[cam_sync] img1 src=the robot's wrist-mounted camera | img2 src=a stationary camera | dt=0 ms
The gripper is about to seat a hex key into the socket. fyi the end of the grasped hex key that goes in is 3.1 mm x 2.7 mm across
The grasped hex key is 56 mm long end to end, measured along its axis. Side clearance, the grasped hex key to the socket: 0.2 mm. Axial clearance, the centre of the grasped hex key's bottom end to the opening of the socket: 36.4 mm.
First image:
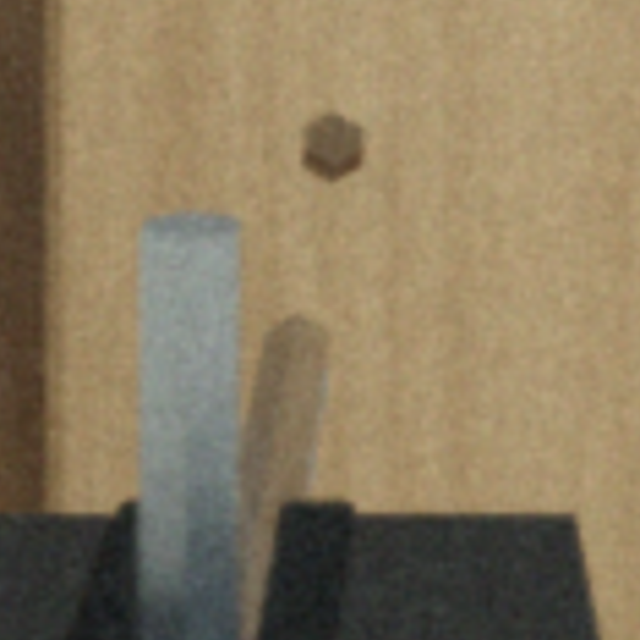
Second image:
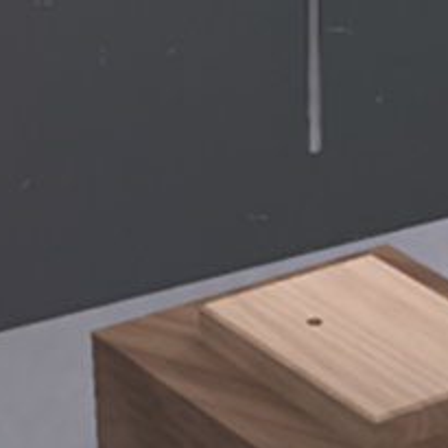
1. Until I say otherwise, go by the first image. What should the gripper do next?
It's lined up and straight, so slide it straight in.
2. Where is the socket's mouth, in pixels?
(331, 147)
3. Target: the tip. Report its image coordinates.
(298, 349)
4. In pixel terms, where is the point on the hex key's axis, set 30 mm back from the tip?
(249, 607)
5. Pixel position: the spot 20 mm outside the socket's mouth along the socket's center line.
(310, 254)
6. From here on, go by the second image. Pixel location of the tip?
(313, 149)
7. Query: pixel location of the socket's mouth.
(314, 322)
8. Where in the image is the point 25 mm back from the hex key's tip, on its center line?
(312, 24)
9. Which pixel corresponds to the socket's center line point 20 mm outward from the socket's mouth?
(313, 229)
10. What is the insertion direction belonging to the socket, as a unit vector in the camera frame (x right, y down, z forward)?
[-0.05, 0.86, 0.51]
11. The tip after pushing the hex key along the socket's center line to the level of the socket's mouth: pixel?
(314, 320)
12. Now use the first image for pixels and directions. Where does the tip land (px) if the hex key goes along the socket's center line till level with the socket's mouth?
(338, 137)
